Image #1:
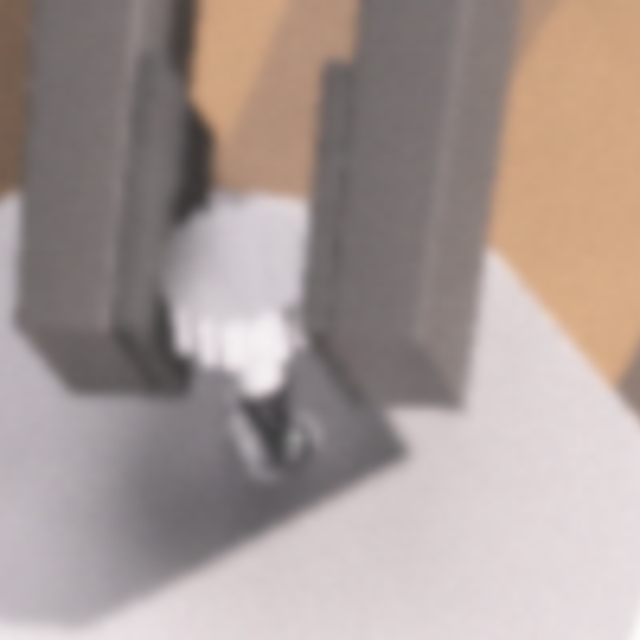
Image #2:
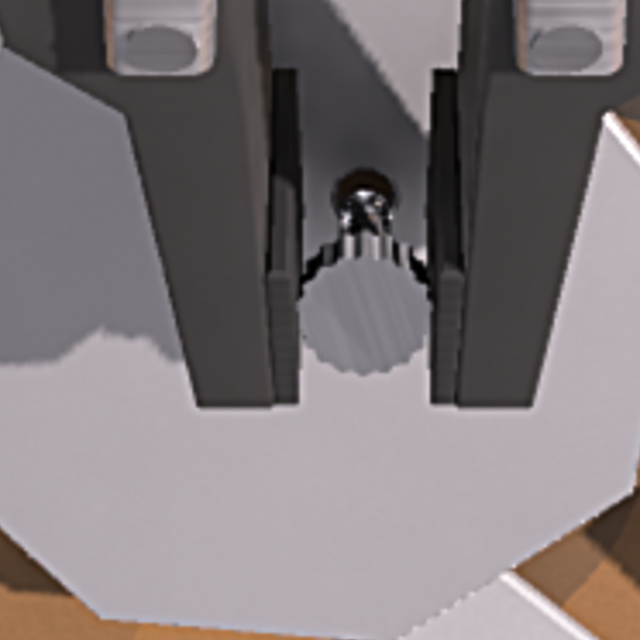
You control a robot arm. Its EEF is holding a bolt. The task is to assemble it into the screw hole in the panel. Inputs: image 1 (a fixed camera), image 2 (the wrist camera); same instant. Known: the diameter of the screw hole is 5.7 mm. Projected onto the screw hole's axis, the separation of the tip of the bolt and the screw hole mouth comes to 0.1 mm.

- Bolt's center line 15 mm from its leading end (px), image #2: (364, 285)
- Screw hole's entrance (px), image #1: (273, 439)
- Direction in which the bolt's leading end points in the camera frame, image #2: [0.00, -0.48, 0.88]
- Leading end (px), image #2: (364, 213)
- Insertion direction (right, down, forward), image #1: [0.04, 0.75, 0.66]

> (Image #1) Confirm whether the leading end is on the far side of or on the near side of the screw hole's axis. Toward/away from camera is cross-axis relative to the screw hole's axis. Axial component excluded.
Near side

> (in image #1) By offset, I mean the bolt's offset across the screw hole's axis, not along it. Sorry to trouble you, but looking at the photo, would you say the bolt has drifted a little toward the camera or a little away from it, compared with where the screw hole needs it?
toward
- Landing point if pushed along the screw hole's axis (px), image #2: (364, 212)
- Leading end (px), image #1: (268, 454)
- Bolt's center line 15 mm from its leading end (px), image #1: (246, 318)
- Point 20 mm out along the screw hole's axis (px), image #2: (365, 295)

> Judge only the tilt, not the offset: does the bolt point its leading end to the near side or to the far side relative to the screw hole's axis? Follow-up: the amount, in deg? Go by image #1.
0°
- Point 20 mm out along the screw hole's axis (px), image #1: (244, 257)
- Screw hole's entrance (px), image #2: (365, 198)
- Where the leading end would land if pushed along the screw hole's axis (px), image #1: (268, 455)
